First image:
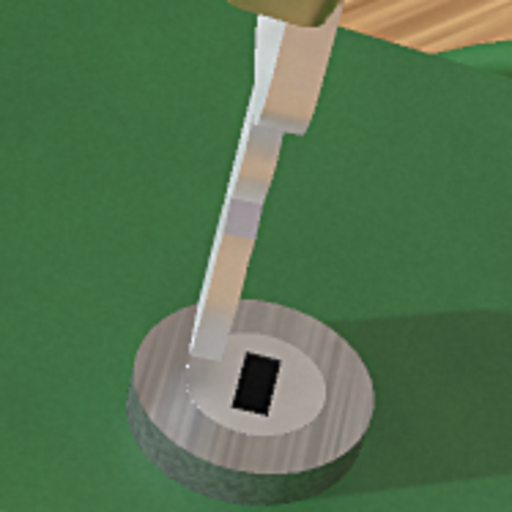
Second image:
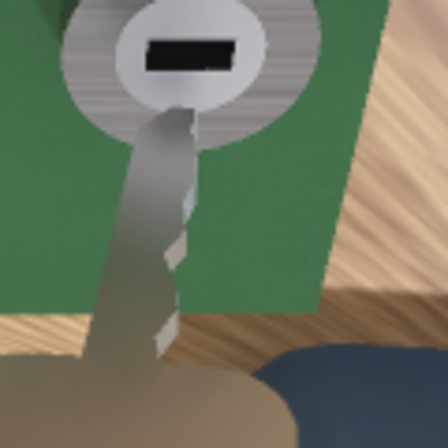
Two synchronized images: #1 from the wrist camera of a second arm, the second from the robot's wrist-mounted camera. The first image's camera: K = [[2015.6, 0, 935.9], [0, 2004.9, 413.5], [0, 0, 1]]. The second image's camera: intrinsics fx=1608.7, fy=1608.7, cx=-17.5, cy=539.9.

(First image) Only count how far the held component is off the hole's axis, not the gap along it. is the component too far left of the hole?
yes
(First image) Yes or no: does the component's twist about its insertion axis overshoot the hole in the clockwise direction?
No
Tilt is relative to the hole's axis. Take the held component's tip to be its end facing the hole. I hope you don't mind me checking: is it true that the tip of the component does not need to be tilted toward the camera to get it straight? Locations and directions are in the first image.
Yes
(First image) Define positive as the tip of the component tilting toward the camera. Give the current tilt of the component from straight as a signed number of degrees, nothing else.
12.3
